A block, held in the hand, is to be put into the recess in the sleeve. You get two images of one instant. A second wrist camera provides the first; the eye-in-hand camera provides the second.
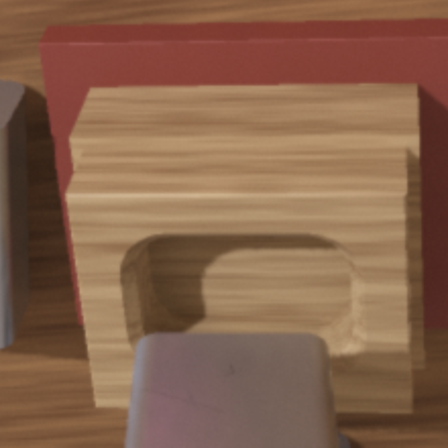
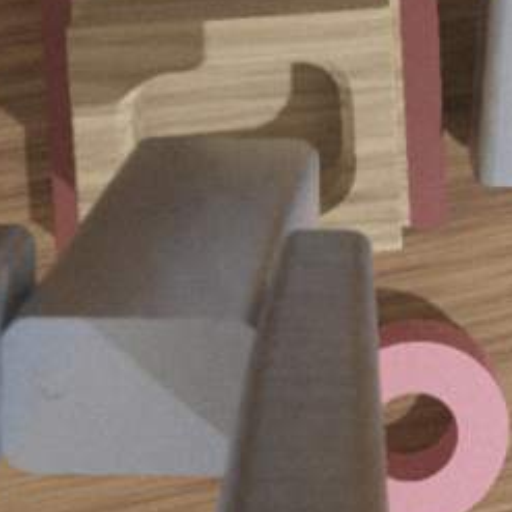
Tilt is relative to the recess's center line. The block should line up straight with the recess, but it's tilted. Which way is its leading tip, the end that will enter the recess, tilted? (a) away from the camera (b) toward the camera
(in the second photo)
b
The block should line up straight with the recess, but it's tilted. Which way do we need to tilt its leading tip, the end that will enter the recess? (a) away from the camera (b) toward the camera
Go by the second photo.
a
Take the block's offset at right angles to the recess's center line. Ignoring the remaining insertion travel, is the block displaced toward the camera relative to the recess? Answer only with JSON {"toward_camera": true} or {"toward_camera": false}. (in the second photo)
{"toward_camera": false}
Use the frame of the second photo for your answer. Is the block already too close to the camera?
No
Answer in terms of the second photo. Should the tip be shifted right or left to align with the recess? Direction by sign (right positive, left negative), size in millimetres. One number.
0
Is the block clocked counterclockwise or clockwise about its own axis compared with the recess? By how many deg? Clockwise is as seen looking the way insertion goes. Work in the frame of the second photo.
4° clockwise
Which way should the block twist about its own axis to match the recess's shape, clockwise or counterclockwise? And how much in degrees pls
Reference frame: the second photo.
4° counterclockwise
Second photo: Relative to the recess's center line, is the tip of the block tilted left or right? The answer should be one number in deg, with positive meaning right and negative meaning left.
+6
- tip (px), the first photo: (232, 382)
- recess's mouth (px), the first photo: (242, 307)
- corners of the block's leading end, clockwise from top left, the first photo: (134, 332), (329, 332), (326, 431), (137, 431)
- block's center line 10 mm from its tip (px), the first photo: (232, 432)
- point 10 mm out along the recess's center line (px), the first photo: (235, 351)
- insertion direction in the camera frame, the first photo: [0.11, -0.39, 0.91]
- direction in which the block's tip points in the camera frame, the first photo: [0.00, -0.36, 0.93]
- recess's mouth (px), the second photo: (237, 142)
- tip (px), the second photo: (224, 194)
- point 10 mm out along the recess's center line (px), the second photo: (232, 167)
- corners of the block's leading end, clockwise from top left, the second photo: (130, 135), (320, 139), (318, 253), (130, 249)
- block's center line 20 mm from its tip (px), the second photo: (191, 269)
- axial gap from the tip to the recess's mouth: 18 mm
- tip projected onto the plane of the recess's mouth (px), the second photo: (235, 148)
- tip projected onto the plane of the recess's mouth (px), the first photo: (244, 302)
